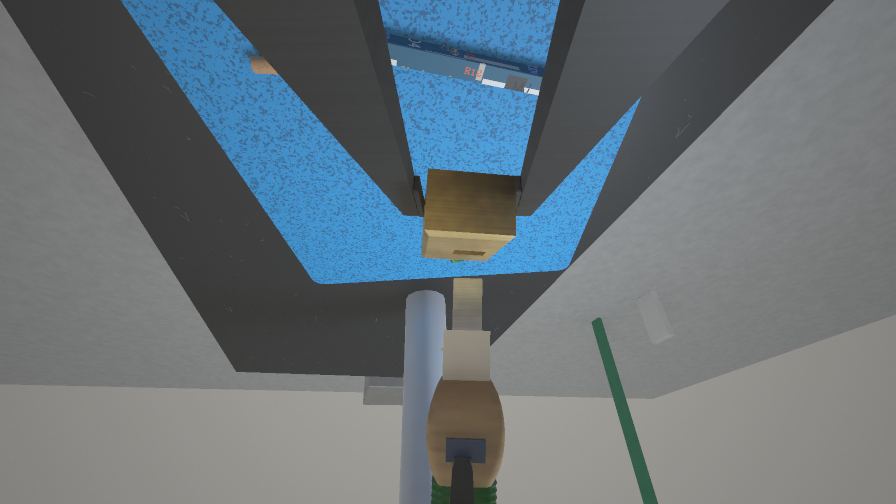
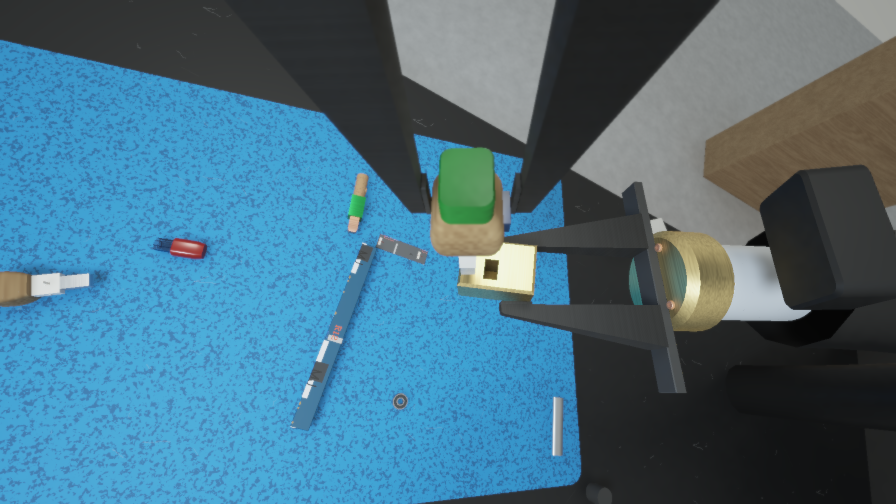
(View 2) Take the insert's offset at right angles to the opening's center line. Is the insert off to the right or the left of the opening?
It's off to the left.
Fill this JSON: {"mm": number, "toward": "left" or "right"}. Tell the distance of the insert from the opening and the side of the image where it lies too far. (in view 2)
{"mm": 11.9, "toward": "left"}
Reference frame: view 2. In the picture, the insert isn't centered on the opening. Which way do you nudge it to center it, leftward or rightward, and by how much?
Rightward, 11.9 mm
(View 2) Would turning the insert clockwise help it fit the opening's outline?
Yes.
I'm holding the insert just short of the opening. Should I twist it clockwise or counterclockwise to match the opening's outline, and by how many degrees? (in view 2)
Clockwise, 7 degrees.
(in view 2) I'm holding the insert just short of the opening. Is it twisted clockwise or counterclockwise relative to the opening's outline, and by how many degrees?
Counterclockwise, 7 degrees.
